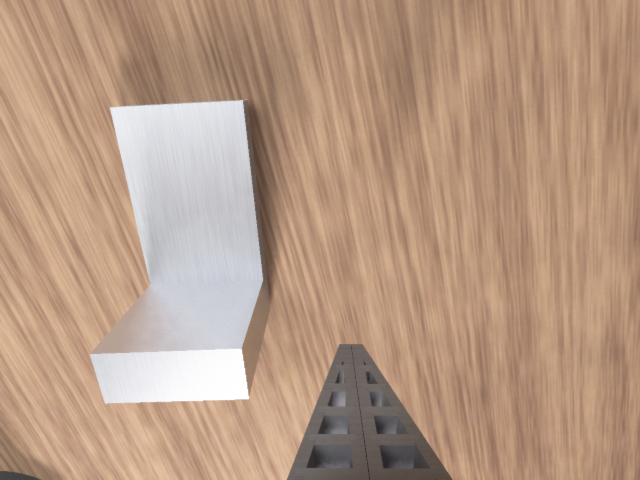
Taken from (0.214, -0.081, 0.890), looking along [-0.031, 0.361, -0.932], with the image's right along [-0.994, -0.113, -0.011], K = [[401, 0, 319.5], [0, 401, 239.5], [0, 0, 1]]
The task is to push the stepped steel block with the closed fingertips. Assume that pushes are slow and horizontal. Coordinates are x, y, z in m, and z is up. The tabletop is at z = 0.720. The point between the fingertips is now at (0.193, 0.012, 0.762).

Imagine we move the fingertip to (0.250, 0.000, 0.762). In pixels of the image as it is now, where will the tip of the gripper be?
(200, 307)

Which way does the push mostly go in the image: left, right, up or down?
left

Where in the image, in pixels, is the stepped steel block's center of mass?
(196, 276)

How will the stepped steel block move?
It slides along with almost no turn.

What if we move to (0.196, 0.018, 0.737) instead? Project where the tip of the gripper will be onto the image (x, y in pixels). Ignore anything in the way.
(338, 325)

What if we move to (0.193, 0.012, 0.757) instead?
(350, 342)
